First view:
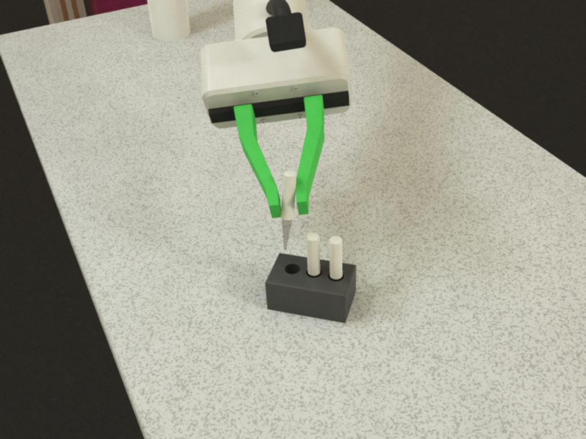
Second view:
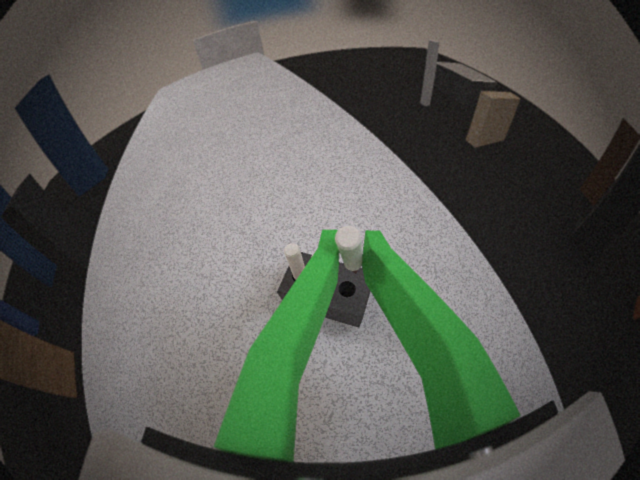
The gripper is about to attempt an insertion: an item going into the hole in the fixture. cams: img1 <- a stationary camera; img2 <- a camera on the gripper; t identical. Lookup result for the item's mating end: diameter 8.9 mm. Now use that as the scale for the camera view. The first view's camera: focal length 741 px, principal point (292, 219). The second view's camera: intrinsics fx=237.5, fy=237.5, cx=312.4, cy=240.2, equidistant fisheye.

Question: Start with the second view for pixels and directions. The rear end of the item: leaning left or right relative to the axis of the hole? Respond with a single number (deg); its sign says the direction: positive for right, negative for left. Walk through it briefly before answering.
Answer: Bottom at (355, 272)
50 mm back along its center line: (351, 251)
If it were straight, that would be at (361, 230)
The difference has a component of 8.1 px left
At about 2.0 px/mm, that's 8.1 / 2.0 = 4.0 mm
Its rear end leans asin(4.0 / 50) = 5° that way, so its bottom points right
=> -5
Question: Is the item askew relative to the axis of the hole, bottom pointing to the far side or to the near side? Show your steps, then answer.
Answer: Bottom at (355, 272)
50 mm back along its center line: (351, 251)
If it were straight, that would be at (361, 230)
The difference has a component of 20.1 px to the near side
At about 1.68 px/mm, that's 20.1 / 1.68 = 12.0 mm
Its rear end leans asin(12.0 / 50) = 14° that way, so its bottom points to the far side
=> far side
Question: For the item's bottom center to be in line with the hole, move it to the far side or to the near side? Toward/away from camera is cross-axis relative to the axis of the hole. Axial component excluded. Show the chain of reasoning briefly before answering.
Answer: The second view: bottom at (355, 272), hole at (347, 289)
The first view: bottom at (284, 249), hole at (292, 268)
Let g be the gap along the axis, d the offset away from the second view's camera, and s the offset to the right in the second view
s ≈ 4.8 mm
In the second view it looks 11.8 mm out along the axis: 0.37 g + 0.93 d - 0.03 s = 11.8
In the first view it looks 16.6 mm out along the axis: 0.75 g - 0.65 d + 0.1 s = 16.6
Solving: g = 24.3 mm, d = 3.2 mm
=> near side
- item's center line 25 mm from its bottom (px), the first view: (286, 223)
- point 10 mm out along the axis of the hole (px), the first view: (291, 260)
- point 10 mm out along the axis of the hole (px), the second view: (347, 284)
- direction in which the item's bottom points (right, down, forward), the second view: [0.22, 0.34, 0.92]
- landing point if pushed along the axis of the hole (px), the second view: (353, 285)
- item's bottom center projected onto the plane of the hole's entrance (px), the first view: (286, 271)
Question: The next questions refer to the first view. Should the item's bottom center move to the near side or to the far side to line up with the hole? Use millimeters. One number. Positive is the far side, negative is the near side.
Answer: 2.5
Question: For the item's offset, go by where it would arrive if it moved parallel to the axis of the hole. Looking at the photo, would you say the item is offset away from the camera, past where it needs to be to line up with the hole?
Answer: No
